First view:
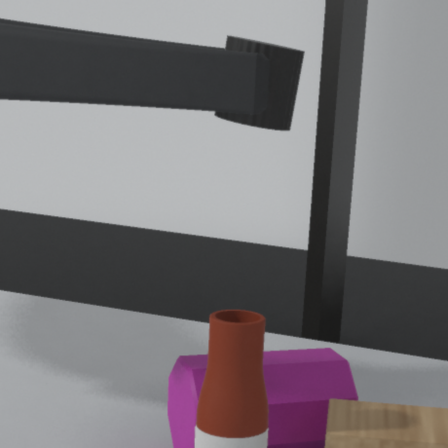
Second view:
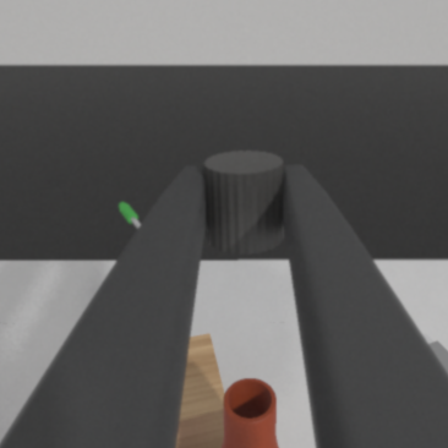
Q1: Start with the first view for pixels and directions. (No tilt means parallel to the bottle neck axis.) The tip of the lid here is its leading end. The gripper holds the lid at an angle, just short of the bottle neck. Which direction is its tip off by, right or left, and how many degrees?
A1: Left, 7 degrees

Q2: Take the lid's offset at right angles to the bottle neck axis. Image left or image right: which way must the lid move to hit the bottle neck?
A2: Image left

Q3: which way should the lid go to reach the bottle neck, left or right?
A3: left

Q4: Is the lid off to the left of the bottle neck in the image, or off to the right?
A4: It's off to the right.

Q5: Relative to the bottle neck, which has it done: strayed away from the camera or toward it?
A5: away

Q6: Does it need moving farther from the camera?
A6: No.

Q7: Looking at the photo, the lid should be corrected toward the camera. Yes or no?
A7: Yes
